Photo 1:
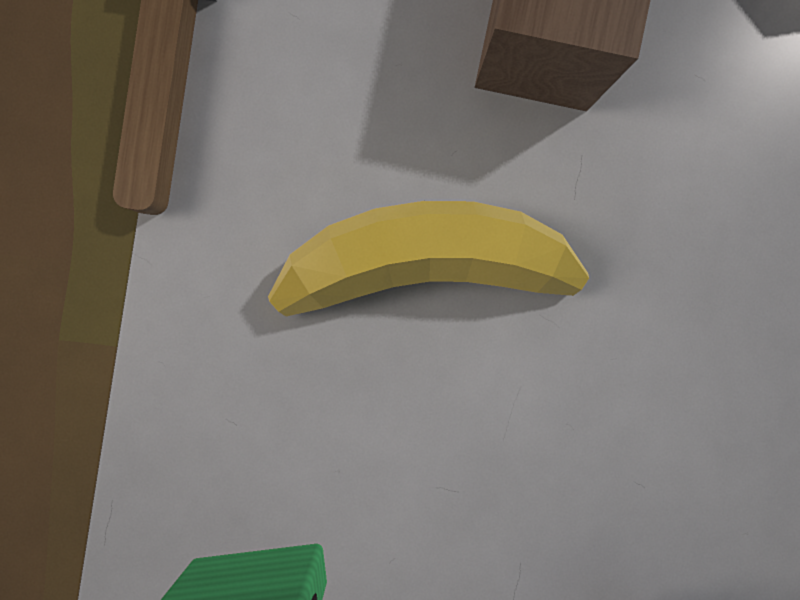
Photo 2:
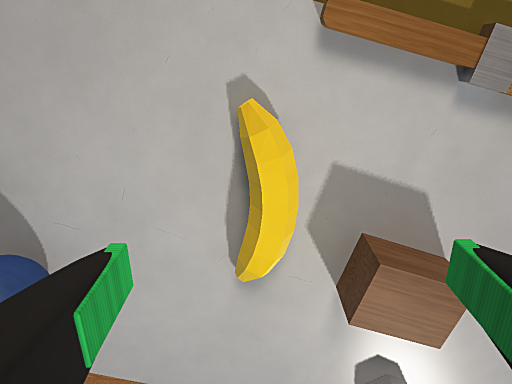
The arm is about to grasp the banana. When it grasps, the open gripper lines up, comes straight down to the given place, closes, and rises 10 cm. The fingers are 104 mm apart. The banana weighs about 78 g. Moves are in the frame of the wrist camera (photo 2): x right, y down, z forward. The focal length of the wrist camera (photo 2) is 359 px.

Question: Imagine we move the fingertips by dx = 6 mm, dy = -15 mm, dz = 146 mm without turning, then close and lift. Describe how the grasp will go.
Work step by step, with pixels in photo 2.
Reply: Open fingertips: (207, 204) and (349, 202)
Their height above the table: 8 mm
Way in: clear.
The fingers overlap it by 22 mm from their tips.
Width at the pads: 34 mm
Once gripped, the pads press on it head-on.
Weight: about 78 g
Center of mass: (267, 203), 5 mm horizontally from the middle of where it's gripped
The pads can hold that.
Answer: It's held firmly, and lifts cleanly.

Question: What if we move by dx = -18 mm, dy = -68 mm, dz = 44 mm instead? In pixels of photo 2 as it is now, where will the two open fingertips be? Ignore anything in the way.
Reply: (125, 93) and (356, 90)
